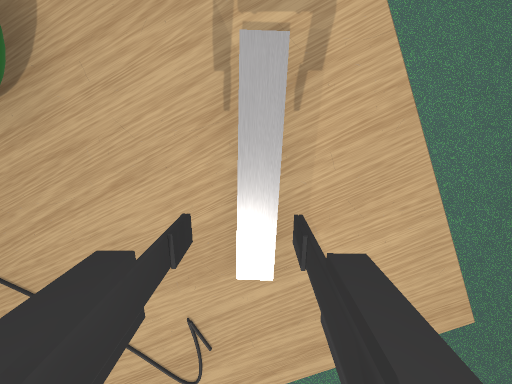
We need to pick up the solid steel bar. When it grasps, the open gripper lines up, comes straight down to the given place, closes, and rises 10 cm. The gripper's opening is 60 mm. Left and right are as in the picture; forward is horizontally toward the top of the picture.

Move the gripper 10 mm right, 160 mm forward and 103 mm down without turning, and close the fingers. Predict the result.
The fingers miss it, and close on air.
